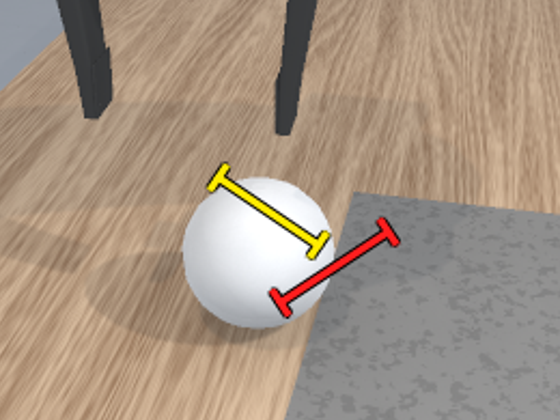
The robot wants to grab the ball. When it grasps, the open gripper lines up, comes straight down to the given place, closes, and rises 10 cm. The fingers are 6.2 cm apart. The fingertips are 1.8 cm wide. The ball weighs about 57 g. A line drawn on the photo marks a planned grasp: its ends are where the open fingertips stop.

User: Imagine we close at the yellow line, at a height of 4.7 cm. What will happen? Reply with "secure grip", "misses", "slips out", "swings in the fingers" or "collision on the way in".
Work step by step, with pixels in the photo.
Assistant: Open fingertips: (218, 177) and (318, 245)
Way in: clear.
The fingers overlap it by 1.0 cm from their tips.
They meet a corner or a slope.
That's too steep for friction to hold.
Answer: slips out
